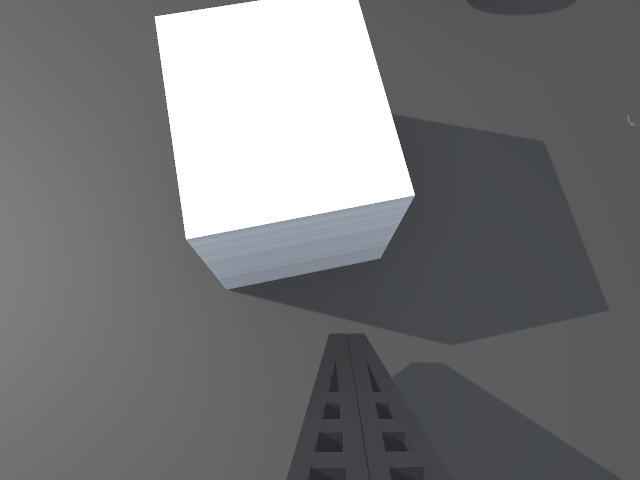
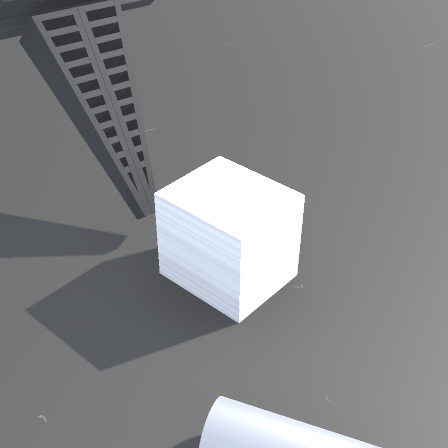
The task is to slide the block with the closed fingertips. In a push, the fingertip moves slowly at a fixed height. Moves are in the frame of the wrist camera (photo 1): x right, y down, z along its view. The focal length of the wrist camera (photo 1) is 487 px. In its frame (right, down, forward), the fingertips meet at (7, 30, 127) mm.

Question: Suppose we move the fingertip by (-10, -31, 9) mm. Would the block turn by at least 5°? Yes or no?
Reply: No
